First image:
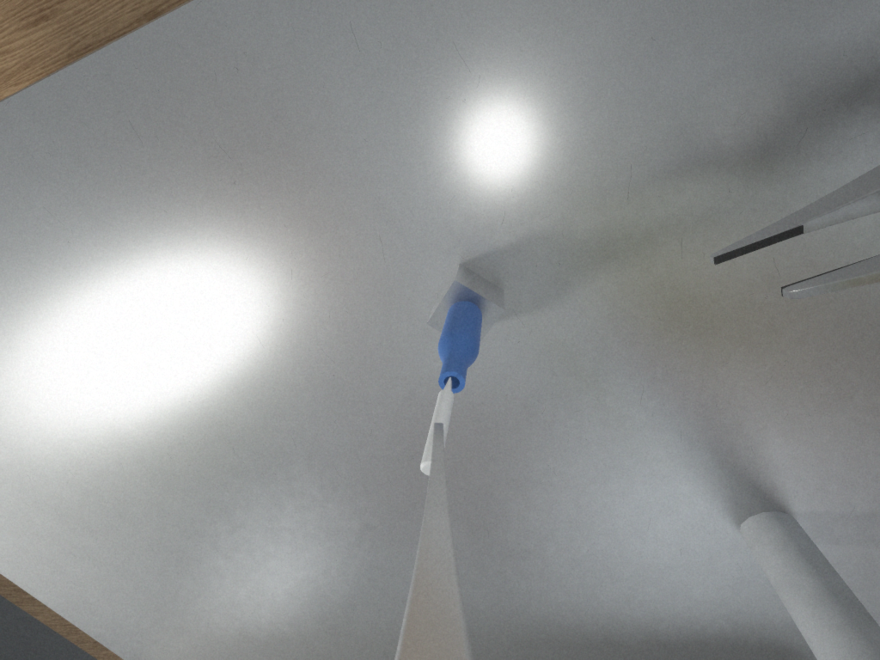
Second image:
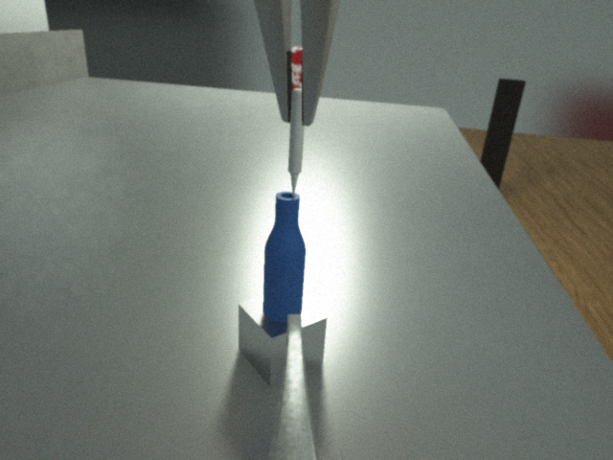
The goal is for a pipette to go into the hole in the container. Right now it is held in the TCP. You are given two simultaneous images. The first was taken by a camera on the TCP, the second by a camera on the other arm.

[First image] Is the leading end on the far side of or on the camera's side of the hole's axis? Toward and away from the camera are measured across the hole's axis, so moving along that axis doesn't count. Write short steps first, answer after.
The first image: leading end at [450, 377], hole at [451, 382]
The second image: leading end at [293, 196], hole at [287, 195]
Let g be the gap along the axis, d the offset away from the first image's camera, and s the offset to the right in the first image
s ≈ -1.3 mm
In the first image it looks -2.5 mm out along the axis: 0.61 g + 0.79 d = -2.5
In the second image it looks -0.1 mm out along the axis: 0.93 g + 0.21 d - 0.3 s = -0.1
Solving: g = 0.2 mm, d = -3.3 mm
=> Camera's side
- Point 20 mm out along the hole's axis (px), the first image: [447, 405]
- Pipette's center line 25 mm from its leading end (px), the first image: [443, 406]
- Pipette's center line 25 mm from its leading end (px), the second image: [295, 157]
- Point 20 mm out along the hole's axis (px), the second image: [289, 165]
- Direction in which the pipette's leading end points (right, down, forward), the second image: [-0.07, 0.91, 0.42]
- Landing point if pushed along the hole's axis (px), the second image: [293, 196]
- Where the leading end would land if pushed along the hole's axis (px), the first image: [450, 377]
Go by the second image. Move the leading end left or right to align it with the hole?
Left
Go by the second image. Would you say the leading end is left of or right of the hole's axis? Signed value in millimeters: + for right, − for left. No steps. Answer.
3.4
